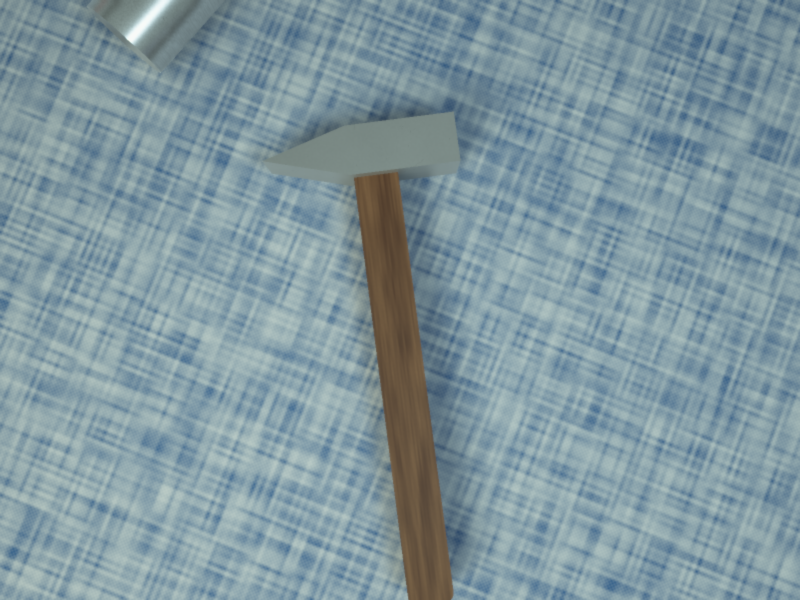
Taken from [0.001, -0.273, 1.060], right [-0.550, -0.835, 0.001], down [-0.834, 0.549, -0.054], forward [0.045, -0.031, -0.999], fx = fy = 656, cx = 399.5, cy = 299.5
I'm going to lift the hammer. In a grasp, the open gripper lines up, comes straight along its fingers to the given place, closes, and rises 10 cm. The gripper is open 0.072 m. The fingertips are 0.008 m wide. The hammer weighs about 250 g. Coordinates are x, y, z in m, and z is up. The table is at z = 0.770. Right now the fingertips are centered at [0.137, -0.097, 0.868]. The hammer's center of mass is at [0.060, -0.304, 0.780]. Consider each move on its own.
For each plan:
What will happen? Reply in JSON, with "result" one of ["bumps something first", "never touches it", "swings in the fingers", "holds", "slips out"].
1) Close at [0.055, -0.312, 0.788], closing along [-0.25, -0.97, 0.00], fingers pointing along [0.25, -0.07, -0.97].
{"result": "slips out"}
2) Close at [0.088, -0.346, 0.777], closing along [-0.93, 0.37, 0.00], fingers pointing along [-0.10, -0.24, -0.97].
{"result": "bumps something first"}
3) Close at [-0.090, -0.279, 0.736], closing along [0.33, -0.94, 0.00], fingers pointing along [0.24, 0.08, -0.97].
{"result": "bumps something first"}
